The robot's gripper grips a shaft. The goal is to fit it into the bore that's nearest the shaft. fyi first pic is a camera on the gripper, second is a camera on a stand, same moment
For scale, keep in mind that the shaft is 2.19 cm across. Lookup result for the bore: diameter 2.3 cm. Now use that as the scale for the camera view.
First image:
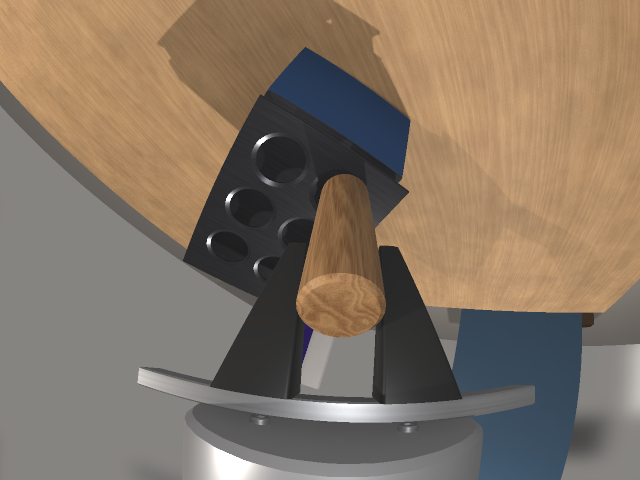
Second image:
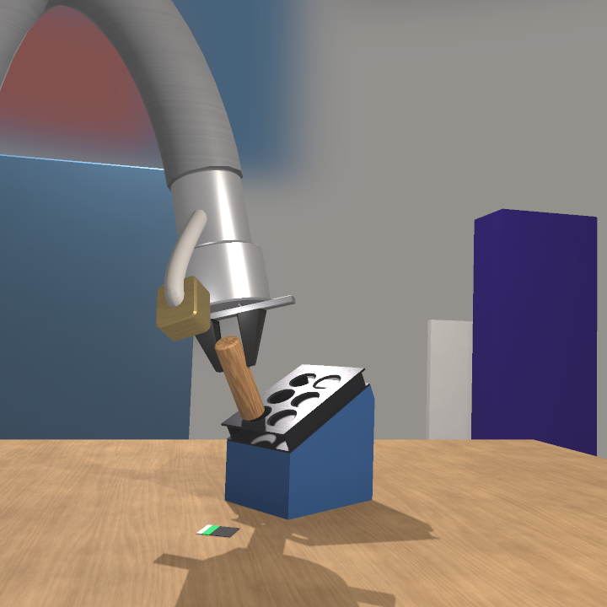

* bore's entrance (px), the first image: (337, 195)
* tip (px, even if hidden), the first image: (344, 195)
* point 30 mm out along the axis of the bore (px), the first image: (338, 233)
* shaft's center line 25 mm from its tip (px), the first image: (344, 219)
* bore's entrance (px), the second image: (257, 413)
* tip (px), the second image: (253, 413)
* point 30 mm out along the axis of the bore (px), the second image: (246, 383)
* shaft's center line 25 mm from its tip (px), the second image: (244, 390)
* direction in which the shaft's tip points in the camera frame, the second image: [0.27, 0.88, 0.40]
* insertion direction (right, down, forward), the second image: [0.30, 0.92, 0.27]
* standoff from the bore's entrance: 1 mm
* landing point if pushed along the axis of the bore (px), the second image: (253, 415)
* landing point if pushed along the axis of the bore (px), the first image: (344, 194)
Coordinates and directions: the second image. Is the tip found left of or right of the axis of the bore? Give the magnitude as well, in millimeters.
3 mm left
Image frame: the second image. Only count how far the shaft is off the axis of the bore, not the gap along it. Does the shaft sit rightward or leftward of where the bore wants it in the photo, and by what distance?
Leftward, 3 mm
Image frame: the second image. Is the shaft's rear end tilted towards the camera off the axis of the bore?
yes
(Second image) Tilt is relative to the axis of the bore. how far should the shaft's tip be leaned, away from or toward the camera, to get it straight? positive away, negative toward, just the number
-8°
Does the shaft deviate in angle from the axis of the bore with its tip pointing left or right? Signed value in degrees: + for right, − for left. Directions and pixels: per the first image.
2
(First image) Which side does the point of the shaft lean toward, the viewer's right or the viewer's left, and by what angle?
The viewer's right, 2°
